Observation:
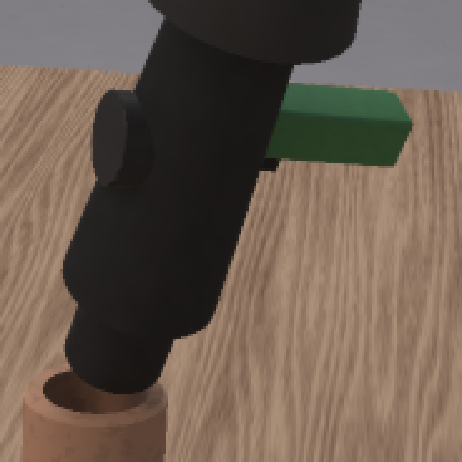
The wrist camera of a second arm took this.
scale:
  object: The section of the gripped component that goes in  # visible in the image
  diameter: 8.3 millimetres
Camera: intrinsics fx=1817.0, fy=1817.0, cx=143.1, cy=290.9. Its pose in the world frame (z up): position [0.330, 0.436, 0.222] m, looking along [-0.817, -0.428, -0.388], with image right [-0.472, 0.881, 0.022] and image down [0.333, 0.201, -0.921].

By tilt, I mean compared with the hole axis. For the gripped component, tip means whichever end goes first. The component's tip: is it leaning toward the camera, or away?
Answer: away
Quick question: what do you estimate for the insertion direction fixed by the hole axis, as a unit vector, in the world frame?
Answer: [0.02, -0.01, -1.00]
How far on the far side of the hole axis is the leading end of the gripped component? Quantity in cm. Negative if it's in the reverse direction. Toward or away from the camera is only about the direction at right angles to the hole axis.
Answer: 0.06
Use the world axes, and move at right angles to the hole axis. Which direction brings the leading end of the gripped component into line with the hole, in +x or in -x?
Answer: +x
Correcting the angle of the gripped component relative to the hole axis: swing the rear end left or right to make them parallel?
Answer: left
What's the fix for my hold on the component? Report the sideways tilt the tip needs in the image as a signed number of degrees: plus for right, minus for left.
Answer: 13°
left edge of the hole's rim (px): (42, 388)
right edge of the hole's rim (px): (148, 392)
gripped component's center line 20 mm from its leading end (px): (181, 171)
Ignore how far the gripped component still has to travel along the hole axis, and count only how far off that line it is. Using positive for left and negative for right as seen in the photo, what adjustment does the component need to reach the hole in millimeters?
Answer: +1.3 mm
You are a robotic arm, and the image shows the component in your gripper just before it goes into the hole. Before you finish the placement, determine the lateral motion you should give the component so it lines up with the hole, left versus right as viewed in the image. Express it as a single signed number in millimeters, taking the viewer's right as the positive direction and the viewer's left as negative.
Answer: -1.3 mm
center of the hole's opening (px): (95, 390)
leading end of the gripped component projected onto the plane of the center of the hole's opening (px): (110, 387)
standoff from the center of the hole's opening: 0.25 cm
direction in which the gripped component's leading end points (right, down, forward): [-0.27, 0.74, 0.62]
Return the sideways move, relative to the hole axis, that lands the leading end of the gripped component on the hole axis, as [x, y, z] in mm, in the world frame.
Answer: [1.1, -0.8, 0.0]
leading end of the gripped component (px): (112, 360)
